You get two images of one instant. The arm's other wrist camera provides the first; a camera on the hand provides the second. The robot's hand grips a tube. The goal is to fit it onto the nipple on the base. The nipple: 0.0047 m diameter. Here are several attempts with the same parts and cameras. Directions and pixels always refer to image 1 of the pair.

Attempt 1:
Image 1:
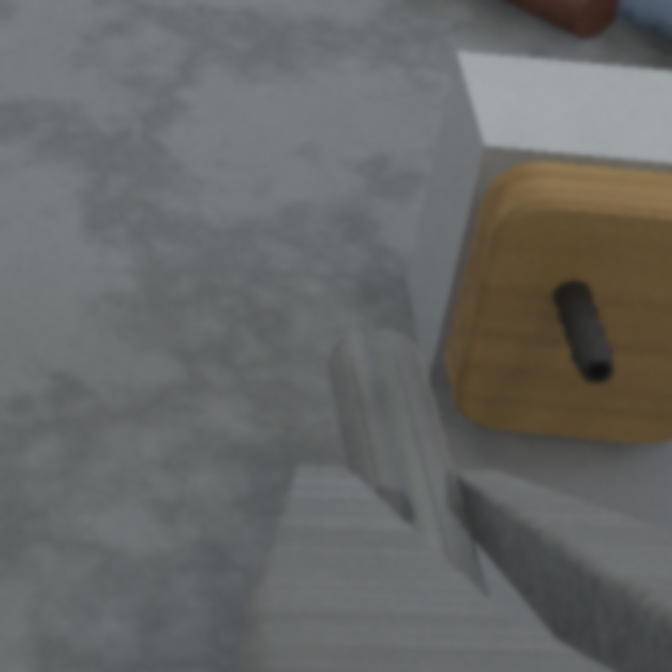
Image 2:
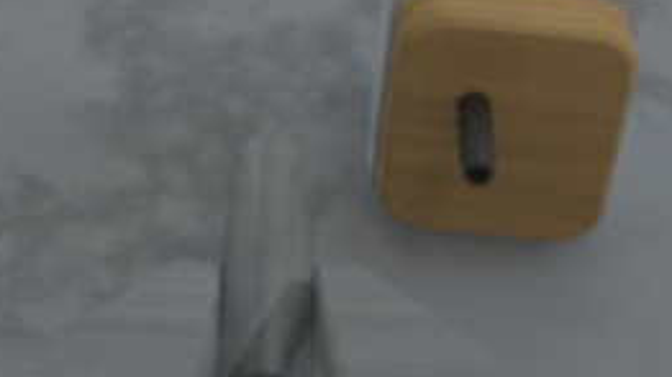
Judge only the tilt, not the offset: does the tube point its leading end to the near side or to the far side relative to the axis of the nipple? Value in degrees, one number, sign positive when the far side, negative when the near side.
-1
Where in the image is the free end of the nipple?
(597, 371)
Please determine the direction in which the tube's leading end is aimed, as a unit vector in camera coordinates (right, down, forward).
[0.02, -0.50, 0.87]

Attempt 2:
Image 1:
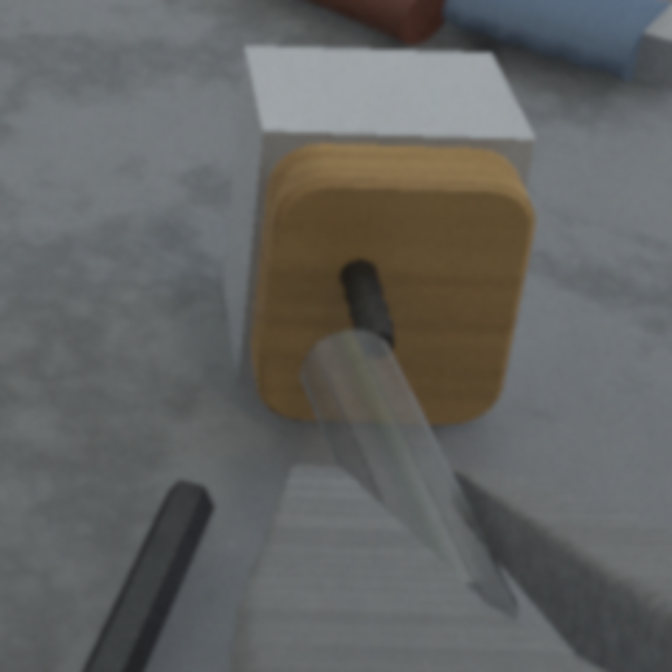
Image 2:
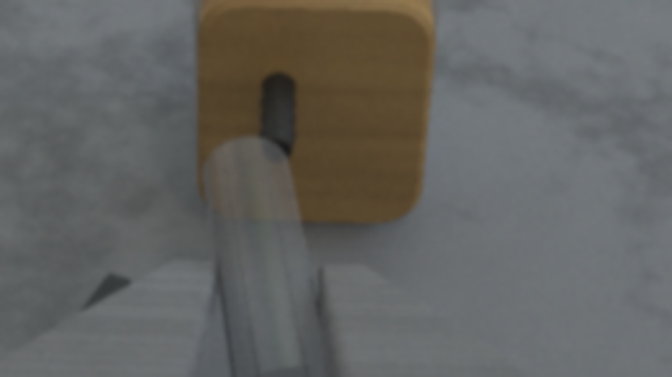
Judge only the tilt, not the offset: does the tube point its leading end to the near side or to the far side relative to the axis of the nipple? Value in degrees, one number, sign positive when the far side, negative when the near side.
-4
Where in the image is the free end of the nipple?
(378, 345)
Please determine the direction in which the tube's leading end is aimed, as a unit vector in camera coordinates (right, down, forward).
[-0.13, -0.47, 0.87]
